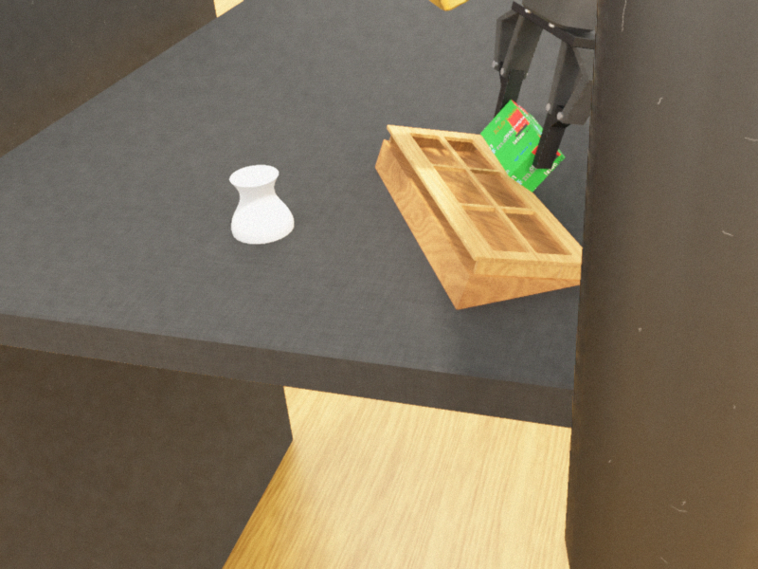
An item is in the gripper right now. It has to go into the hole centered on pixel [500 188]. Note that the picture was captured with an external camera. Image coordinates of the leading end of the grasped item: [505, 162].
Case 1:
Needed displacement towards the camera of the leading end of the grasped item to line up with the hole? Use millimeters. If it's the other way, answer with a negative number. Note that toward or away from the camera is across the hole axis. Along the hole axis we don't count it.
10

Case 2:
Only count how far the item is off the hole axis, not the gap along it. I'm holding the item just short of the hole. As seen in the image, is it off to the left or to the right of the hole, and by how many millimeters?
To the left, 1 mm

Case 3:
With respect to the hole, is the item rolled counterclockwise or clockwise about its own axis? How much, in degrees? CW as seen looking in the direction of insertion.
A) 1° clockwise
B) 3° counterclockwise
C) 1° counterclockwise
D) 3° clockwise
B

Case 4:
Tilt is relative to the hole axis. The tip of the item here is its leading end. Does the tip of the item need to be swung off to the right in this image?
Yes.

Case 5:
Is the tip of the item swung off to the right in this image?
No.

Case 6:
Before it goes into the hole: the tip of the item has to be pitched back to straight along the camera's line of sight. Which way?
Away from the lens

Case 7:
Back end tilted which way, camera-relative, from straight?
Away from the camera.

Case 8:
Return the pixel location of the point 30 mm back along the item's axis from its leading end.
[536, 129]

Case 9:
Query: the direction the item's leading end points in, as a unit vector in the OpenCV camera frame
[-0.63, 0.69, 0.37]

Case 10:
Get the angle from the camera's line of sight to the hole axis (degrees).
70°

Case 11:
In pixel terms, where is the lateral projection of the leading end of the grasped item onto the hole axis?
[505, 167]

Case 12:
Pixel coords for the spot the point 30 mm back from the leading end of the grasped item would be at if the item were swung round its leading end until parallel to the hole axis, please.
[517, 120]

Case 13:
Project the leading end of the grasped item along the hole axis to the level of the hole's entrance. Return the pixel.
[499, 182]
